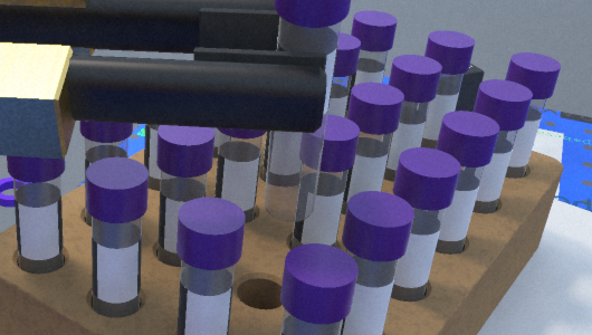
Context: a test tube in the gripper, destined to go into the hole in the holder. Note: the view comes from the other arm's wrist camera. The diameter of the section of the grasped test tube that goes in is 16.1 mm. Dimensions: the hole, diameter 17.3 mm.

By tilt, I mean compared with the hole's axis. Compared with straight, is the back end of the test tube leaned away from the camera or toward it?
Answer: Toward the camera

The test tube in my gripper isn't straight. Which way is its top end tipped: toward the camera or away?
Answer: Toward the camera.

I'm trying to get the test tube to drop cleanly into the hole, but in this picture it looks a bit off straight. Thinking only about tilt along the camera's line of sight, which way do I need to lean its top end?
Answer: Away from the camera

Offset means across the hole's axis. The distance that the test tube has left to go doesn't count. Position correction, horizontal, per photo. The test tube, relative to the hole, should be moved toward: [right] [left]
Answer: Left
